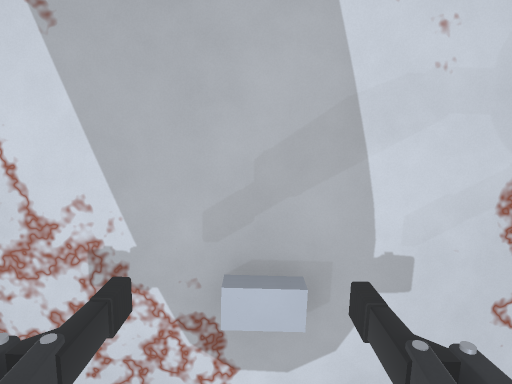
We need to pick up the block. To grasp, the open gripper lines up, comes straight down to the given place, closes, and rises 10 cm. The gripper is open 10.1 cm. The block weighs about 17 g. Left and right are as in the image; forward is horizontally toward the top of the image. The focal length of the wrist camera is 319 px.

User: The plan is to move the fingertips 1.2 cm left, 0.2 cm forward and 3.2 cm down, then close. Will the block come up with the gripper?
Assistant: No

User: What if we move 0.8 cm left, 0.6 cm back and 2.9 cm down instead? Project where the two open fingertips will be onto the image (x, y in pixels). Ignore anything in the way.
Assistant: [138, 279] and [319, 282]

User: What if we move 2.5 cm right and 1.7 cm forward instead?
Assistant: [184, 260] and [405, 264]
